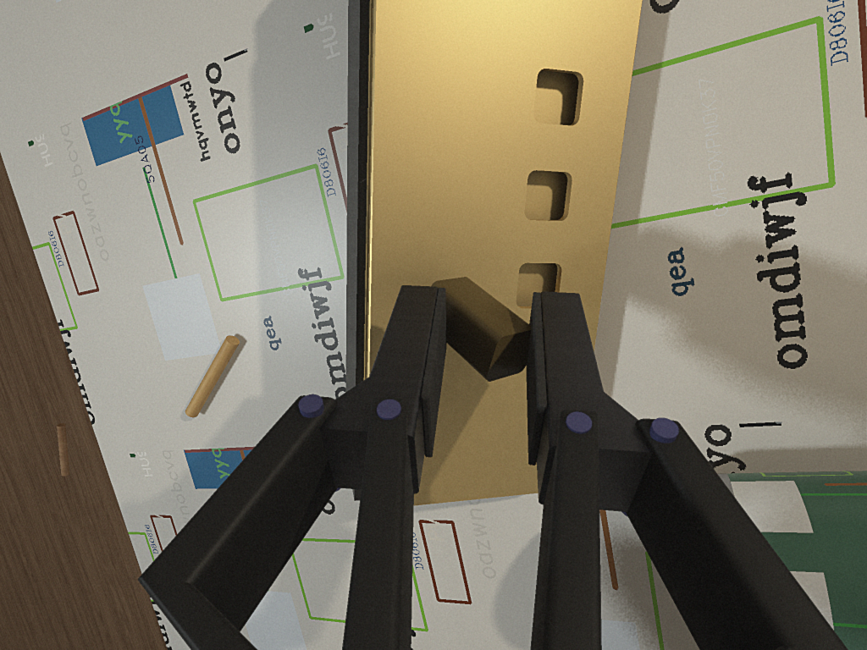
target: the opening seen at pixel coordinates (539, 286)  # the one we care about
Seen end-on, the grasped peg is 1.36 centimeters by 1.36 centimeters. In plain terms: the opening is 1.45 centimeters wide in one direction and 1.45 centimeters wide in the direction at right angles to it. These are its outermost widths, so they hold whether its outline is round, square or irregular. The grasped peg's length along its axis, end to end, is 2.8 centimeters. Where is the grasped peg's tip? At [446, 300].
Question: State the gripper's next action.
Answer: Swing the grasped peg's rear end 21° left and 19° toward the top of the picture, pivoting on its leading end. Shift the grasped peg 33.2 mm right. Then push it straight in.
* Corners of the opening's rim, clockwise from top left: [519, 262], [562, 263], [557, 308], [515, 308]
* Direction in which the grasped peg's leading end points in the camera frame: [-0.57, -0.52, 0.64]
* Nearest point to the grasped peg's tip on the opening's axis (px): [556, 294]
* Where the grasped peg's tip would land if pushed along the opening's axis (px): [436, 291]
